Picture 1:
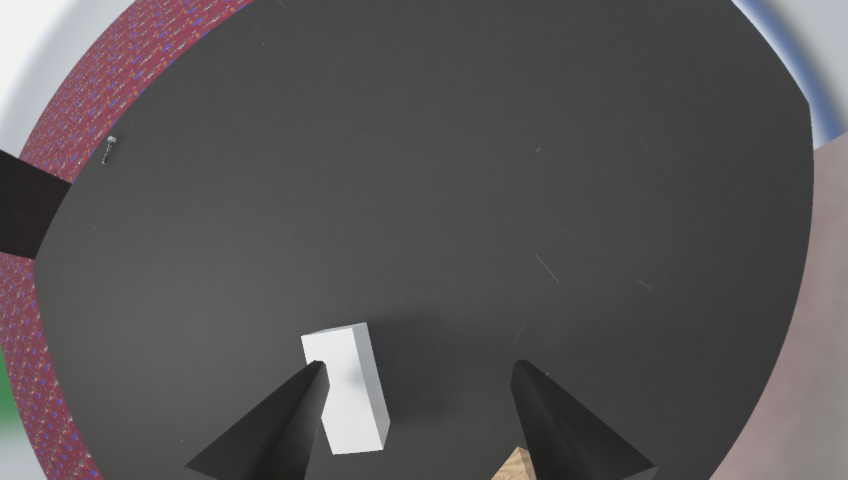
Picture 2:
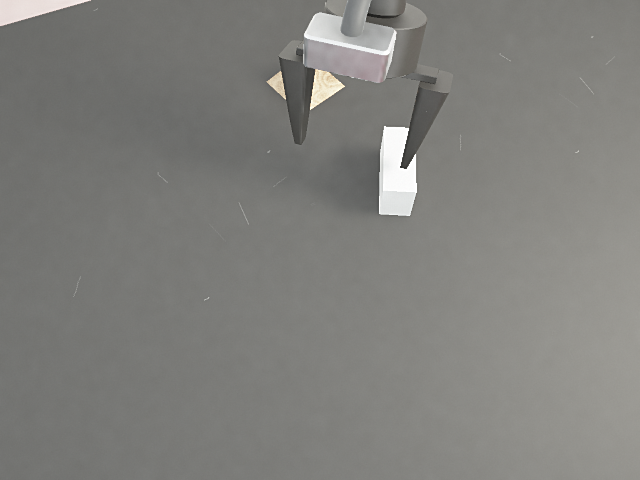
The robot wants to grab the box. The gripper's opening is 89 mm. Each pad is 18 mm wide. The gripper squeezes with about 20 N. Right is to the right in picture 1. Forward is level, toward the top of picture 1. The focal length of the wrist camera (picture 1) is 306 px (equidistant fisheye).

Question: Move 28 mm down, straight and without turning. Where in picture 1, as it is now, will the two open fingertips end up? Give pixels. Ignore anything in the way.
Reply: (342, 363) and (498, 362)

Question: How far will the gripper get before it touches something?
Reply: About 10 mm

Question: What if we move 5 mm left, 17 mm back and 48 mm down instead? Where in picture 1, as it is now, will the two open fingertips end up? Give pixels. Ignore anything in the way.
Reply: (343, 381) and (483, 382)
